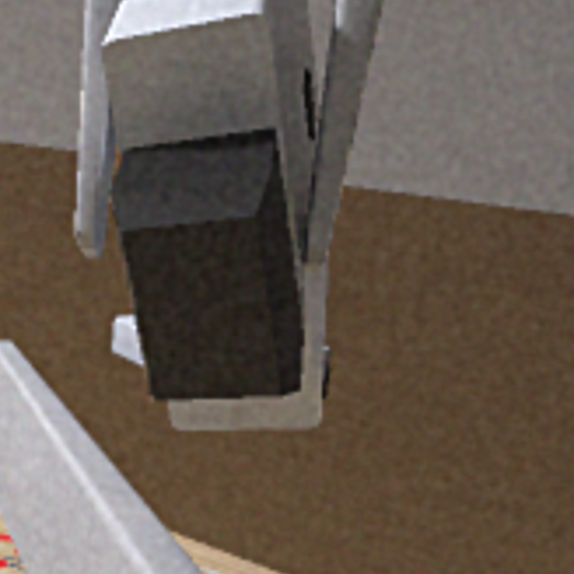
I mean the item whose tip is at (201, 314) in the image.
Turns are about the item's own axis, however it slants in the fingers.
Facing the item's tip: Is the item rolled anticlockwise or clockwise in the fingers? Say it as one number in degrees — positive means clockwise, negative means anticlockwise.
-12
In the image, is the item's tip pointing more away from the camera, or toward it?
toward
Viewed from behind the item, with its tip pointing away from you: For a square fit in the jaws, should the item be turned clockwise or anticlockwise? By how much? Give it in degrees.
12° anticlockwise
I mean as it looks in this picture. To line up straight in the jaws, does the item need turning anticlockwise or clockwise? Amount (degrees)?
12° clockwise
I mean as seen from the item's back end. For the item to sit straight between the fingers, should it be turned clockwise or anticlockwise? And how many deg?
12° anticlockwise
